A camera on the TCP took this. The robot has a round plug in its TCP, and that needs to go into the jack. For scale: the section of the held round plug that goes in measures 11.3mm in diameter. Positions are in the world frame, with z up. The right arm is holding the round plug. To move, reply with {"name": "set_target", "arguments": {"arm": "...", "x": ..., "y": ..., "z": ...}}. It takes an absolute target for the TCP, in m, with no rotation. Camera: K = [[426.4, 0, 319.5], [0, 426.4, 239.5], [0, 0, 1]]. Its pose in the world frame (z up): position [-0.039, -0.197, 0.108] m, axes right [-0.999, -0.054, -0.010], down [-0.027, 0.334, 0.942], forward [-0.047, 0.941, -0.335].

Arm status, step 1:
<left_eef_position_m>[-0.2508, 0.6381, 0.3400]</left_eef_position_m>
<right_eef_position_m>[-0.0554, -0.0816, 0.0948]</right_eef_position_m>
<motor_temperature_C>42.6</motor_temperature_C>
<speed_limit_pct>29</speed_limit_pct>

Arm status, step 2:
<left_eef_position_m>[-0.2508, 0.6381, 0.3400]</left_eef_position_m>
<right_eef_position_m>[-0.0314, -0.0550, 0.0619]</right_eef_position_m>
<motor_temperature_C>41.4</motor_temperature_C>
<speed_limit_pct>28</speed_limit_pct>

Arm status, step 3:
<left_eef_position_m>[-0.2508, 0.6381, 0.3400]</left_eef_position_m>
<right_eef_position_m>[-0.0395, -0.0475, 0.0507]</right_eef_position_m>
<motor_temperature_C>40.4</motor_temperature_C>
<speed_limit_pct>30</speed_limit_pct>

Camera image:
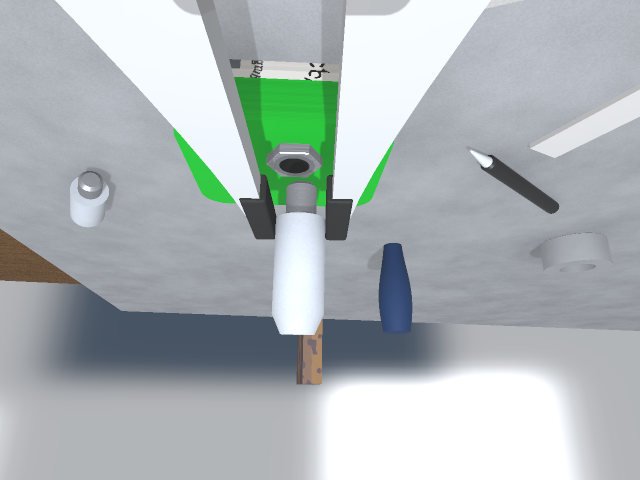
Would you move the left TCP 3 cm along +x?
{"name": "set_target", "arguments": {"arm": "left", "x": -0.2208, "y": 0.6381, "z": 0.3400}}
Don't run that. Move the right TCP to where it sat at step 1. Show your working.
Now at [-0.0395, -0.0475, 0.0507]
Move by [-0.0159, -0.0341, 0.0441]
x: -0.0395 - 0.0159 = -0.0554
y: -0.0475 - 0.0341 = -0.0816
z: 0.0507 + 0.0441 = 0.0948
Answer: {"name": "set_target", "arguments": {"arm": "right", "x": -0.0554, "y": -0.0816, "z": 0.0948}}
